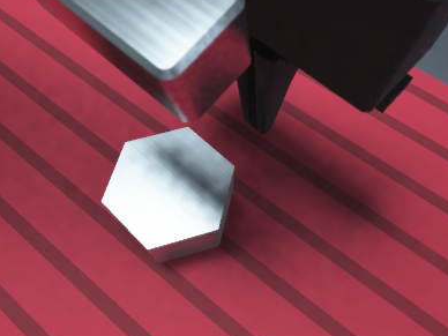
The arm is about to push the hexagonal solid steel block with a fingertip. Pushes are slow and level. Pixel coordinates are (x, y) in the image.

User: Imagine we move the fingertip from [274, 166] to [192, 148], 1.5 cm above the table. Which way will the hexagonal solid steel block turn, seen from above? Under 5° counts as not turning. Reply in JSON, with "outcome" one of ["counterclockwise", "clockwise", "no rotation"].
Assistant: {"outcome": "counterclockwise"}
